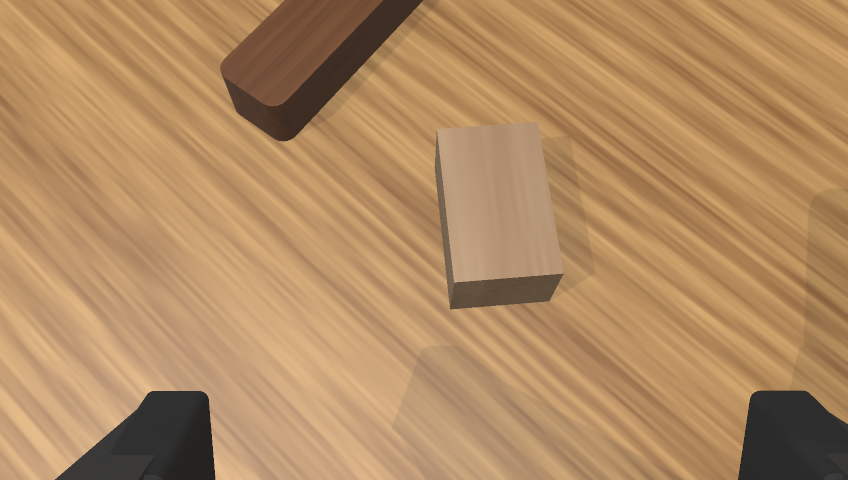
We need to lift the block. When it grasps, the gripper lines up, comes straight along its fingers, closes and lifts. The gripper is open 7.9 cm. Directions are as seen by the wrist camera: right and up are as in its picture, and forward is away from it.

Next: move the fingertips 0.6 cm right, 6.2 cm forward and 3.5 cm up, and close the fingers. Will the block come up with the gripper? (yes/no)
yes

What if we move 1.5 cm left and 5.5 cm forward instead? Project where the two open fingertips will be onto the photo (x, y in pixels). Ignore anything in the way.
[214, 380] and [571, 380]
